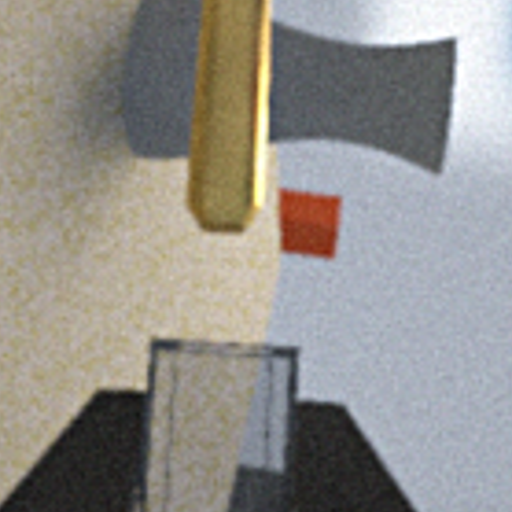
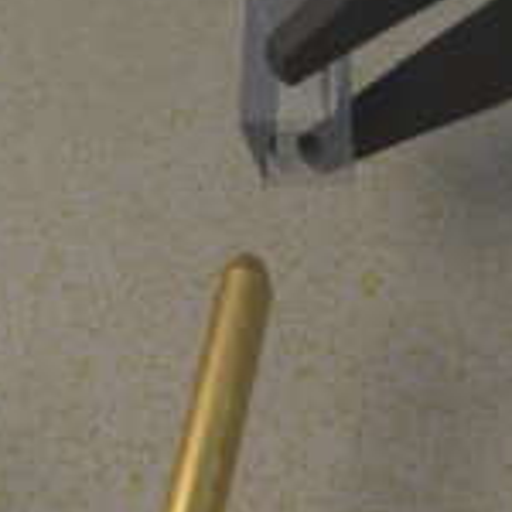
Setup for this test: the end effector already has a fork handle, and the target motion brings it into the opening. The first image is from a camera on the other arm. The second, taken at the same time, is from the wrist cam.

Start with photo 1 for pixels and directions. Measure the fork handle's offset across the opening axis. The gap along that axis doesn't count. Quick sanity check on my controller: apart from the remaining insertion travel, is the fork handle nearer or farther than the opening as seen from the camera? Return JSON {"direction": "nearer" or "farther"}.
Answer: {"direction": "farther"}

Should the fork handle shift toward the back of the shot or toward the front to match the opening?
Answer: Toward the front

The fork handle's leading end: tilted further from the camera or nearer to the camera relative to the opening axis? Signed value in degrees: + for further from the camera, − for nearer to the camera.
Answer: -8.3

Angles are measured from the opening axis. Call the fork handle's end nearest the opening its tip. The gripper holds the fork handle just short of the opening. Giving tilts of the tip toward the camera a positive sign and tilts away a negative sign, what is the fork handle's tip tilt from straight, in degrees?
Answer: +8.3°

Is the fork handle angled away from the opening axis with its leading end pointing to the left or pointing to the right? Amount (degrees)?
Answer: right, 0.3 degrees

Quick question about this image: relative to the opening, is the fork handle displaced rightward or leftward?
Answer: It's displaced leftward.

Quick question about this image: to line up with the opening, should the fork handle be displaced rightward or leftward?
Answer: It should be displaced rightward.

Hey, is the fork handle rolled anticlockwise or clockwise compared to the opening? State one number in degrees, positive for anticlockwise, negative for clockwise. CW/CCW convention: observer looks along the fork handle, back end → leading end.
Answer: +2.5

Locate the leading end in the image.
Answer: (222, 228)

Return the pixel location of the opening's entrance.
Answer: (224, 349)

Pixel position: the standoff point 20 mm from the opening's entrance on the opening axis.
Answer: (231, 222)

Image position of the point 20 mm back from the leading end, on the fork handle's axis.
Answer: (228, 124)

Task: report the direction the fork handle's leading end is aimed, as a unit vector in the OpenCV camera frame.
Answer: [-0.05, 0.91, -0.42]

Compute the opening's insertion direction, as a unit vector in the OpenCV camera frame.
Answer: [-0.06, 0.96, -0.28]

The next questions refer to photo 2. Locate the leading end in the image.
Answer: (251, 263)

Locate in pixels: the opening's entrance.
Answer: (298, 154)

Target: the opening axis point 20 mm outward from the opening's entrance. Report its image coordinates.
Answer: (294, 253)

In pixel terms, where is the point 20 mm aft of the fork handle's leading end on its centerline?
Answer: (226, 373)

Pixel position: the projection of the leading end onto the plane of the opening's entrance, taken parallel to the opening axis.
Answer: (258, 161)

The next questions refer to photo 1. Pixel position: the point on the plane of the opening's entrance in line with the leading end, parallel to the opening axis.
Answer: (214, 353)

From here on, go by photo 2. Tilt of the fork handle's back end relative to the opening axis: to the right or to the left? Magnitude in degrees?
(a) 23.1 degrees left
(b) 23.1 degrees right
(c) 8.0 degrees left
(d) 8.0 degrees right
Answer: c

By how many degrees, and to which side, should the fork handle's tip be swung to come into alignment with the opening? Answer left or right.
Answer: 8.0 degrees, left

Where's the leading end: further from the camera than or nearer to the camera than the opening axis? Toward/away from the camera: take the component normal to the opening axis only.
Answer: further

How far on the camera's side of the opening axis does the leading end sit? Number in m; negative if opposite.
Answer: -0.0032
